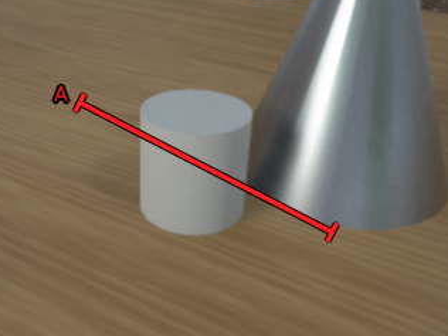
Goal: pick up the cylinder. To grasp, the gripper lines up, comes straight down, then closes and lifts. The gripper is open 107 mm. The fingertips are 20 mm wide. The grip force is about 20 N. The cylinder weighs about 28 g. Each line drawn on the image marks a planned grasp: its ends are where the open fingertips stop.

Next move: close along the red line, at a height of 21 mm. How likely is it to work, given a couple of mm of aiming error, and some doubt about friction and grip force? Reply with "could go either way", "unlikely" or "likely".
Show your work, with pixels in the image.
Open fingertips: (79, 102) and (332, 232)
Way in: clear.
The fingers overlap it by 13 mm from their tips.
Width at the pads: 33 mm
Once gripped, the pads press on it head-on.
Weight: about 28 g
Center of mass: (194, 158), 7 mm horizontally from the middle of where it's gripped
The pads can hold that.
Answer: likely
